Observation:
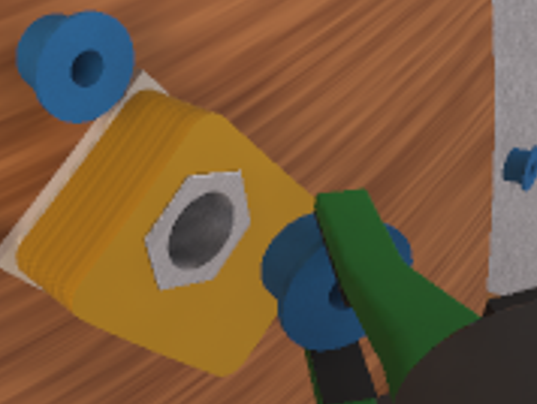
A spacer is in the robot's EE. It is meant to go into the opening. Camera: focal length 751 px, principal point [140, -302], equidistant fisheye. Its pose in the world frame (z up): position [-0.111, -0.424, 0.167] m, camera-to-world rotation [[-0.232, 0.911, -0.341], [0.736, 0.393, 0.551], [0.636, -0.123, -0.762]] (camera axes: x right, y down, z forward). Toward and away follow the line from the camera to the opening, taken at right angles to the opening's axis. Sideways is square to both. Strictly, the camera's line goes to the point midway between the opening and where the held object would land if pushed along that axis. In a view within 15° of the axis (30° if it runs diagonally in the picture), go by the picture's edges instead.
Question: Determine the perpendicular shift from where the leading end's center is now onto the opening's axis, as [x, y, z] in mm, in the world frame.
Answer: [15.5, 23.5, 0.0]
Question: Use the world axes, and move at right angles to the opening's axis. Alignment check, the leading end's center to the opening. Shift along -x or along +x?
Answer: +x
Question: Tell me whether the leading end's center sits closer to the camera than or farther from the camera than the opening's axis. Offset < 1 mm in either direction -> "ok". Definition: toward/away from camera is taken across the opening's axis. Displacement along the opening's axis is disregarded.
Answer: Closer
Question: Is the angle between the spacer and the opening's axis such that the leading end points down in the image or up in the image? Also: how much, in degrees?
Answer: Up, 11°
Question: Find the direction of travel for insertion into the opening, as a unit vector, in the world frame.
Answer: [0.00, 0.00, -1.00]
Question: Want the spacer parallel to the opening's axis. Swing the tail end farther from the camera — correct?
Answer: Yes
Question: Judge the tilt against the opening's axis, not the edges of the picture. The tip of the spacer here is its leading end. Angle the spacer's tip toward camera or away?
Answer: toward
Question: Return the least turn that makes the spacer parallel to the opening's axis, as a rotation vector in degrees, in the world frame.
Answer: [-20, -3, 0]
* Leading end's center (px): [307, 256]
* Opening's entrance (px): [202, 231]
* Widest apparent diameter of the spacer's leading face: 104 px
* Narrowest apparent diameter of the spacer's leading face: 71 px
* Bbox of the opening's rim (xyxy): [168, 191, 234, 269]
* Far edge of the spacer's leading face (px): [339, 273]
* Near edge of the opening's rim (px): [176, 219]
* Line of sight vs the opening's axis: 53°
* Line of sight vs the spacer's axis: 44°
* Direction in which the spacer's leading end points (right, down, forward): [-0.33, 0.20, 0.92]
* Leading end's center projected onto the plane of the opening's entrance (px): [153, 185]
